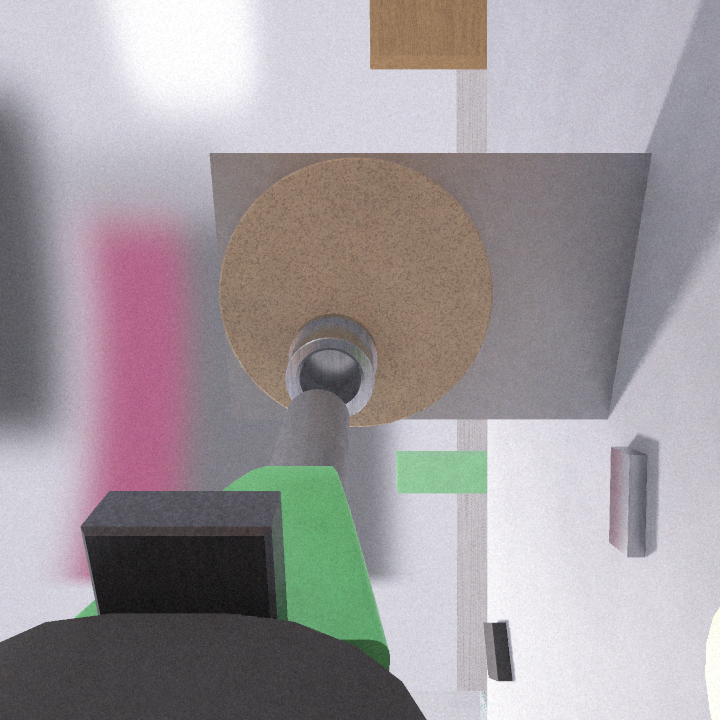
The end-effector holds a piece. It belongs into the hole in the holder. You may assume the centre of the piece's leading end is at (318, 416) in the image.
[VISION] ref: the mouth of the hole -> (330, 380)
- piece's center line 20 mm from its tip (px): (313, 441)
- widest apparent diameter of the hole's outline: 62 px
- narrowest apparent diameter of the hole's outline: 58 px
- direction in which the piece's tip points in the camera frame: [0.00, -0.32, 0.95]
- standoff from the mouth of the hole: 17.1 mm
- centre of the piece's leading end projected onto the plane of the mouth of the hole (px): (321, 398)
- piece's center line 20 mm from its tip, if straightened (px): (313, 441)
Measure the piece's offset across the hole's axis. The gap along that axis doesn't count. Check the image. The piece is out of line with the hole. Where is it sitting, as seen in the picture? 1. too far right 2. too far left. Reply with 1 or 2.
2
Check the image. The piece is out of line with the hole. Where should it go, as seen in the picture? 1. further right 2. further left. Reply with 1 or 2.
1
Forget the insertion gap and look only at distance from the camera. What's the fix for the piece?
Move it toward the camera.
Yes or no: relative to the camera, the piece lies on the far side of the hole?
Yes
